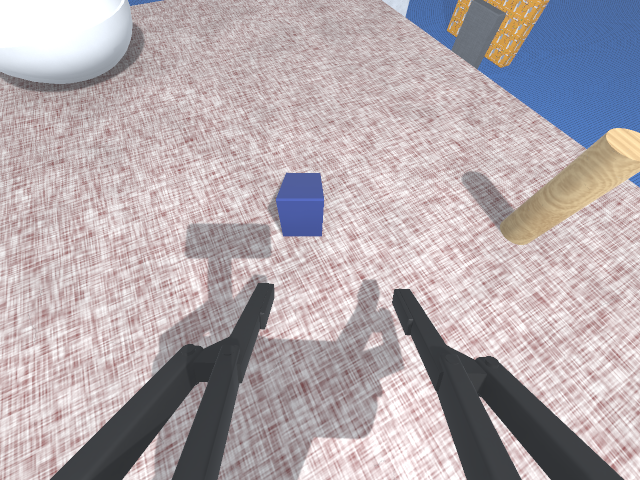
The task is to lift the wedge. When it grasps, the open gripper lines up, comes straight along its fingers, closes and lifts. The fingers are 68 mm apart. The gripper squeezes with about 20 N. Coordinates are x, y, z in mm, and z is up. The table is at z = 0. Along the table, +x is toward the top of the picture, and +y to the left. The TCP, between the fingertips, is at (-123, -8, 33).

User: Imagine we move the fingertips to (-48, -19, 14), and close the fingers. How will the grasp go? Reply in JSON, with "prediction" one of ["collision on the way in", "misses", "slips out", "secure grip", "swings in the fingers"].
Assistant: {"prediction": "collision on the way in"}

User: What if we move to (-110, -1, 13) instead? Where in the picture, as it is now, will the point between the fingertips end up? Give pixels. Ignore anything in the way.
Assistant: (321, 283)

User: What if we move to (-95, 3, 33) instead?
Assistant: (314, 249)
